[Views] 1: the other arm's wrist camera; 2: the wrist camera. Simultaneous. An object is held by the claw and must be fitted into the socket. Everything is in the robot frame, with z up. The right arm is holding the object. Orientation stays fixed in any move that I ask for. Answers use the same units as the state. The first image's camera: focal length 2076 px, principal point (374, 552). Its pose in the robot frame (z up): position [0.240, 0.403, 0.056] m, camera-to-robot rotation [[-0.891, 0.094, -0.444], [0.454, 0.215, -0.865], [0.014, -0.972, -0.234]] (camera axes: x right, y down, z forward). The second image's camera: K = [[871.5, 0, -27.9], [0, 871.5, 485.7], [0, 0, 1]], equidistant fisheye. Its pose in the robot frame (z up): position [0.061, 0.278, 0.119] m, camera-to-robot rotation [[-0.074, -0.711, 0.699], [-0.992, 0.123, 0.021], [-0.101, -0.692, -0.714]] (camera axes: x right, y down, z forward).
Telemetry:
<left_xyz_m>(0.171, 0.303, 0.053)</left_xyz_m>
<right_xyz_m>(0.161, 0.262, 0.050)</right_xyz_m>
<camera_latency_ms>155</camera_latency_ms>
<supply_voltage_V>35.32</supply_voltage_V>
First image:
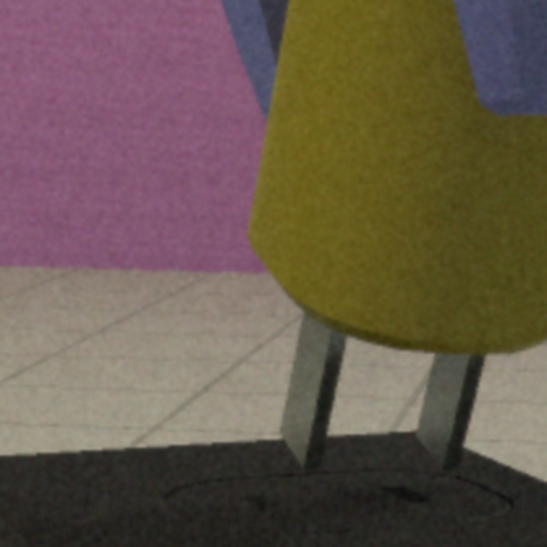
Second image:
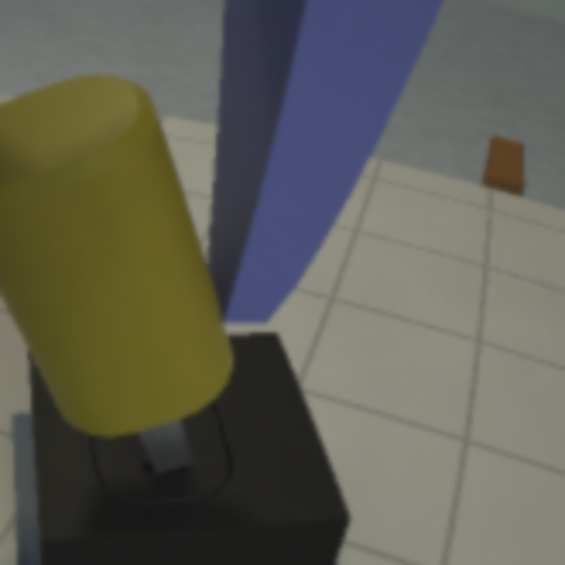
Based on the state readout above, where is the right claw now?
(0.161, 0.262, 0.050)

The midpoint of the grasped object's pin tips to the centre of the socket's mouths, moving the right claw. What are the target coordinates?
(0.164, 0.263, 0.047)
